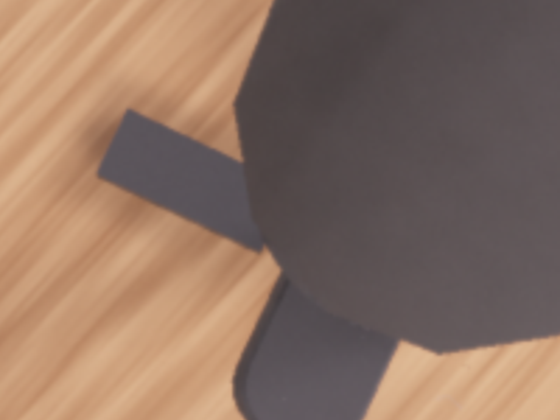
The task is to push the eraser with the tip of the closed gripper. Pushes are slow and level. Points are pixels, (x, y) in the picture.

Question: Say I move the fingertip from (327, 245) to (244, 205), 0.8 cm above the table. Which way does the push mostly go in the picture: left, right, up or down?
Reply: left

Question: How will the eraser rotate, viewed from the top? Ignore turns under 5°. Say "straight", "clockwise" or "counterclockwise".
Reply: straight
